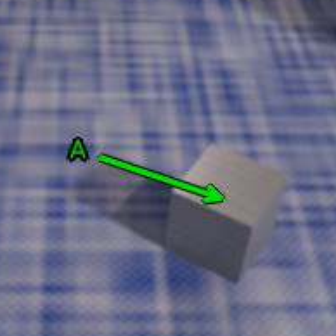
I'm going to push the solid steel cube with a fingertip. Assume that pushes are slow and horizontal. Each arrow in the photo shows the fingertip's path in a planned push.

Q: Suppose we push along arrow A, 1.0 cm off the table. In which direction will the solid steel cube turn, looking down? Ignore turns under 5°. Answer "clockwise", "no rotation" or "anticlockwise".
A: clockwise
